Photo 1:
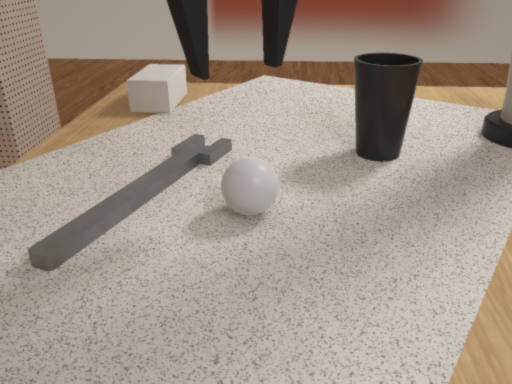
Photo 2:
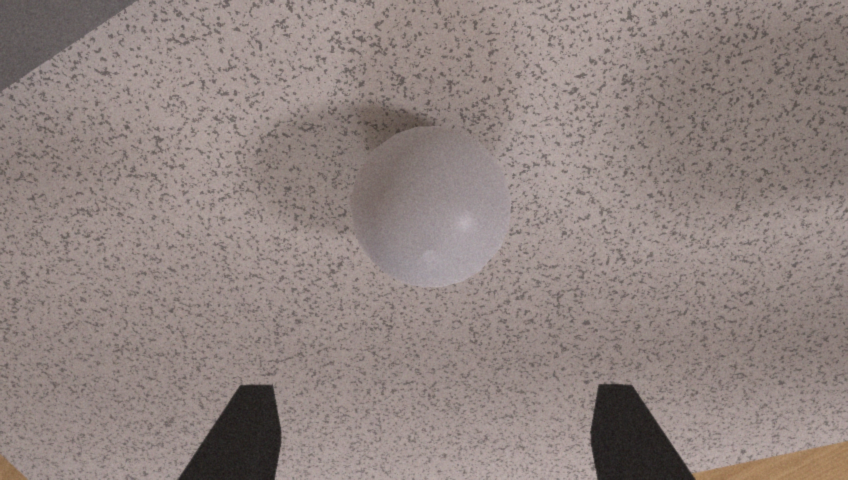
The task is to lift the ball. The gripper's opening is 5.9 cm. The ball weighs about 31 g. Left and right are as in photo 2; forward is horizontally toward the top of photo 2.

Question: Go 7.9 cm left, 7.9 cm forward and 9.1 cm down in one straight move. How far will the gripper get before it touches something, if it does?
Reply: All the way
